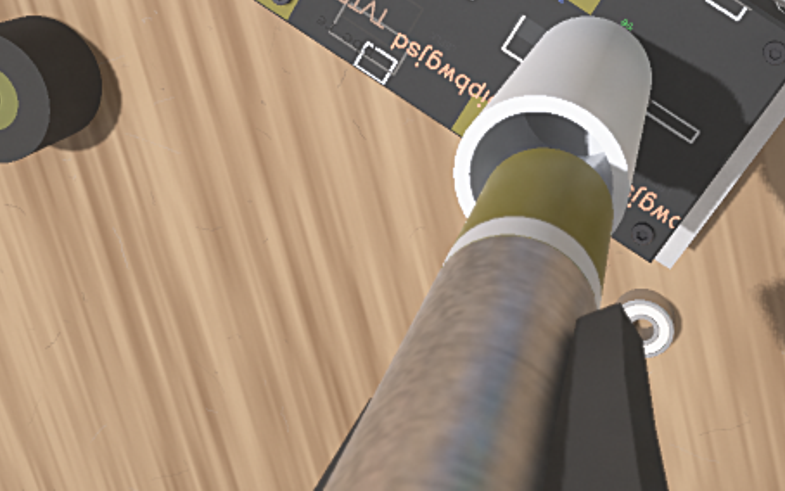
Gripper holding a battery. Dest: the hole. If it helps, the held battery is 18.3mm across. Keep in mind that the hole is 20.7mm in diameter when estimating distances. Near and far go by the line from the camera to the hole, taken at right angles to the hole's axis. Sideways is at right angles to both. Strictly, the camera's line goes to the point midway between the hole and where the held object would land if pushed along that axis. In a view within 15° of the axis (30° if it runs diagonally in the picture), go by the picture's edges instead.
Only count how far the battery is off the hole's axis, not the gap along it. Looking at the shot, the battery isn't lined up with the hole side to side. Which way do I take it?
Left
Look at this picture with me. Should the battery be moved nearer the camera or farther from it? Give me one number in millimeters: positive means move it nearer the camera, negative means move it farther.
+1.8 mm
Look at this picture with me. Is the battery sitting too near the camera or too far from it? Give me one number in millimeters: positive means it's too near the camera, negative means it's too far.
-1.8 mm
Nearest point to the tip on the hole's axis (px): [535, 191]
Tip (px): [547, 209]
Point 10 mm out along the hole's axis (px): [523, 215]
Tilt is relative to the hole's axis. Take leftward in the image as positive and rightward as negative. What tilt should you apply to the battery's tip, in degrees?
-2°
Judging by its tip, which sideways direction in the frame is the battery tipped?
Left
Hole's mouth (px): [540, 181]
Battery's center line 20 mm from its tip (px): [518, 298]
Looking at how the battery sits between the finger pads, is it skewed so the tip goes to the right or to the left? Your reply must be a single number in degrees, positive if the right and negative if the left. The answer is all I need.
-2
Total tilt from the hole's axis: 2°
